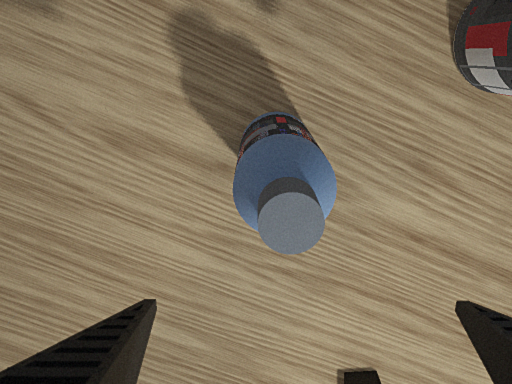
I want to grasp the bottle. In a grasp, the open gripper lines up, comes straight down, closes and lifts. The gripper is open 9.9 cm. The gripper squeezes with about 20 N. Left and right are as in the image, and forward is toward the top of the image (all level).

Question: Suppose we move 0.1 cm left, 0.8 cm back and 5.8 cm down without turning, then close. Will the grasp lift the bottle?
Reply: No.

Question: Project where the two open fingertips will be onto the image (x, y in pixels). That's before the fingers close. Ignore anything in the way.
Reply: (183, 248) and (394, 249)

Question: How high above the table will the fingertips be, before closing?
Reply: 13.2 cm
